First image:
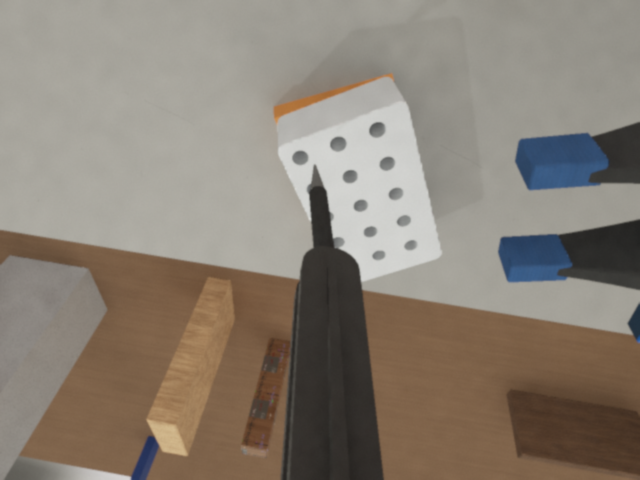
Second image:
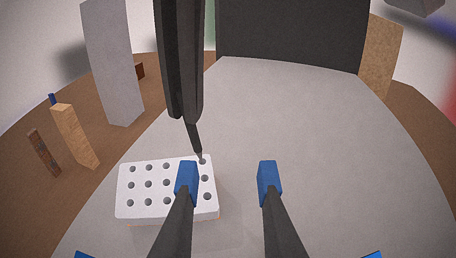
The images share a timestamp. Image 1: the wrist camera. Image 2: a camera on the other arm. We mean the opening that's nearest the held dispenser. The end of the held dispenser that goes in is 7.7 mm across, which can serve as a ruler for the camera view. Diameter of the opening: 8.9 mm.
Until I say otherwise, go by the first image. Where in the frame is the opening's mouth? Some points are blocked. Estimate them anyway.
[300, 158]

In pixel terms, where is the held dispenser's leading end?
[314, 165]

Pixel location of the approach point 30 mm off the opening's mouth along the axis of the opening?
[303, 189]

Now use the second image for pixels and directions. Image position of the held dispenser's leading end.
[201, 161]

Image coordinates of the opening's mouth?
[202, 161]

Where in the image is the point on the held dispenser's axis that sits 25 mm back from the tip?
[197, 148]

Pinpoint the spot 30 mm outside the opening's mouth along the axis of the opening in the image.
[200, 146]

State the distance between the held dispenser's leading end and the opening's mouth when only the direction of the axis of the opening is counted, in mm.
11.6

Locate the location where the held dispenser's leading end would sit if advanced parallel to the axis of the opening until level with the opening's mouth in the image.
[202, 166]

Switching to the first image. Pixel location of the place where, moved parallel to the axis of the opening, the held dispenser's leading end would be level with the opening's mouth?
[313, 154]

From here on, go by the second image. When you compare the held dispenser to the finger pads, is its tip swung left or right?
right

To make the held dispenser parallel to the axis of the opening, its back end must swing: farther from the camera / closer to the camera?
closer

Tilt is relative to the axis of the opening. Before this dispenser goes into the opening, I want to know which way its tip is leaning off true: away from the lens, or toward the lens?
Toward the lens

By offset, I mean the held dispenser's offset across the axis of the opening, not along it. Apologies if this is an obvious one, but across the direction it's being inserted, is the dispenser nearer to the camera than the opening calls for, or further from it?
nearer

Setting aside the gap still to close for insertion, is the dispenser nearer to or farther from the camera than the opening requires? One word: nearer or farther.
nearer

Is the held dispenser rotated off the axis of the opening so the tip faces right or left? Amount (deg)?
5° right
